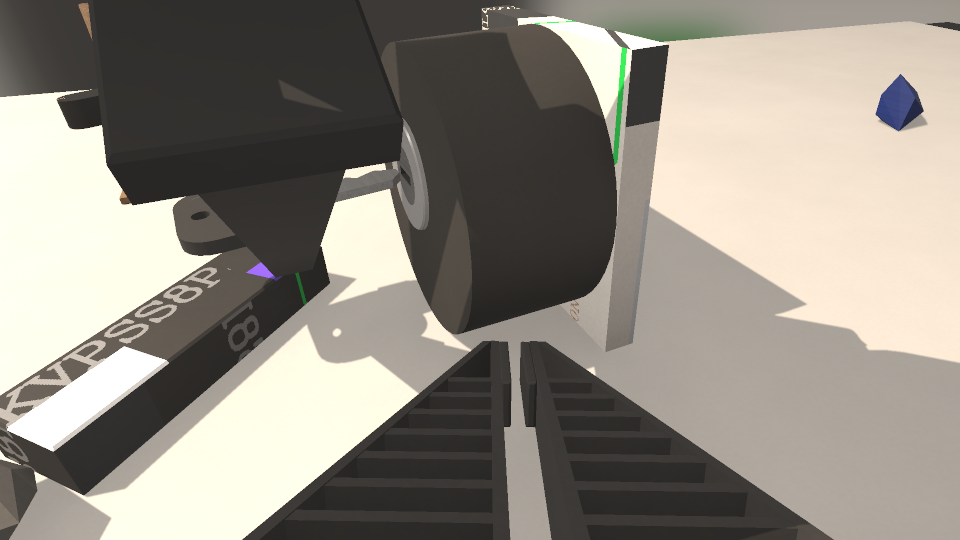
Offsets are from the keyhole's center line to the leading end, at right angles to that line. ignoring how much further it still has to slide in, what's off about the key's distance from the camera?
it's too far
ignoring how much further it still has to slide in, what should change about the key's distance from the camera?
make it closer
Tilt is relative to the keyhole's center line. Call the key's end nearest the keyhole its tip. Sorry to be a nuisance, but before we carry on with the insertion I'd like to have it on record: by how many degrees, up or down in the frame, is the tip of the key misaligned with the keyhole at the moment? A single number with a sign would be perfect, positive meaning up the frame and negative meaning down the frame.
+2.1°
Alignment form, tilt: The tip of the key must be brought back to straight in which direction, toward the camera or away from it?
The tip must be brought back 5.0° toward the camera.
